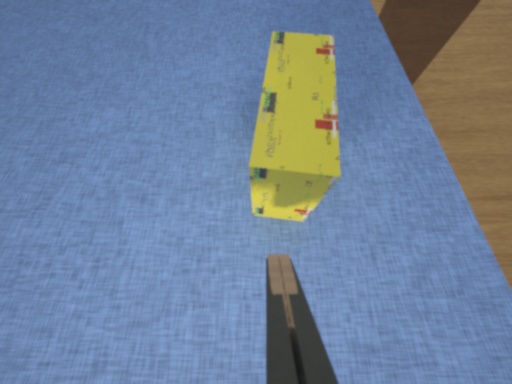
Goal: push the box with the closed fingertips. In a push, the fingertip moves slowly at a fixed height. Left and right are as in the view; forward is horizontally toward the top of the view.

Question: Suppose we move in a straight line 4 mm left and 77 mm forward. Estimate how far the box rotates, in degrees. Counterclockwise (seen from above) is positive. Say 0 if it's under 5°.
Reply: -8
